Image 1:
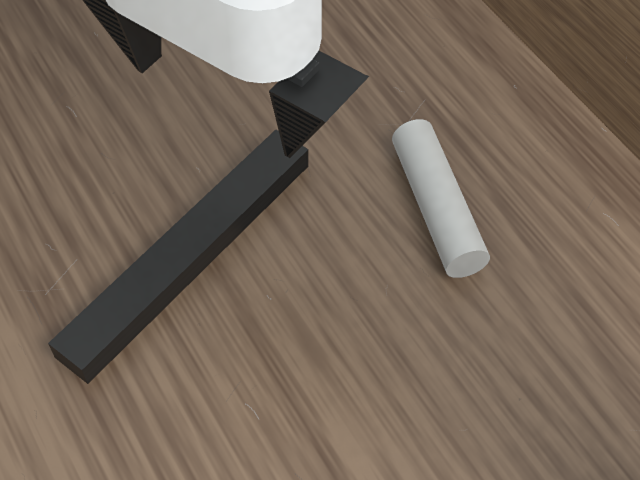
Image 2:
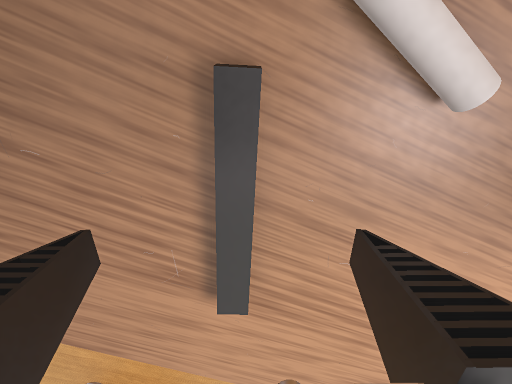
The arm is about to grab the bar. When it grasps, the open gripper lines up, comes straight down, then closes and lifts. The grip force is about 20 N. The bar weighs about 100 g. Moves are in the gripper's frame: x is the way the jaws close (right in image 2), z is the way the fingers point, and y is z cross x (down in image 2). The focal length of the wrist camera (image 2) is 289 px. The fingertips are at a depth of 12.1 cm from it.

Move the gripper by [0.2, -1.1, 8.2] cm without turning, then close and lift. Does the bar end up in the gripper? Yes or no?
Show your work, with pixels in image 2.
Open fingertips: [154, 152] and [319, 153]
Their height above the table: 2.7 cm
Way in: clear.
Between the pads: nothing. They close 0.8 cm short of it.
Answer: No

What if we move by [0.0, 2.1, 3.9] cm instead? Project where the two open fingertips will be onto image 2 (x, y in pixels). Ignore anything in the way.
[137, 233] and [325, 233]

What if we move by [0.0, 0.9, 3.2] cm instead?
[128, 221] and [330, 220]

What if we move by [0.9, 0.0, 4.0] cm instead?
[147, 199] and [345, 199]

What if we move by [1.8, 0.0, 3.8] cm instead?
[163, 201] and [363, 202]
